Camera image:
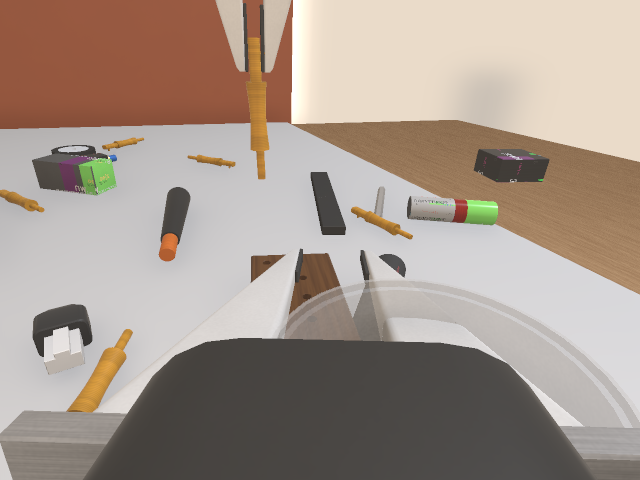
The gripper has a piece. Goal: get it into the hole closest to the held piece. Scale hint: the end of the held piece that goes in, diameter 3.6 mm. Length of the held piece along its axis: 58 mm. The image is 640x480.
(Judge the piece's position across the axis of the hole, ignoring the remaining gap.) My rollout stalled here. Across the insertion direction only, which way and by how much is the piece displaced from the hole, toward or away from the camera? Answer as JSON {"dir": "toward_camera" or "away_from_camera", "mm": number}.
{"dir": "away_from_camera", "mm": 4}
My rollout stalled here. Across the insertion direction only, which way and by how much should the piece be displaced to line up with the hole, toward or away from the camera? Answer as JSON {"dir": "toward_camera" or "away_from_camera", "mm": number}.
{"dir": "toward_camera", "mm": 4}
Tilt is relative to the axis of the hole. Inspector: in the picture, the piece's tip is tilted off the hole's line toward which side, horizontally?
Right
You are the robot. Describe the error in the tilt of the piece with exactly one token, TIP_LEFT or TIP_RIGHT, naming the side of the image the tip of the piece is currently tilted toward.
TIP_RIGHT
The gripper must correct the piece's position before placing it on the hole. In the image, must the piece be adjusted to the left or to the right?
To the right
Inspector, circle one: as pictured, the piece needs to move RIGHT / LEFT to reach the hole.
Right
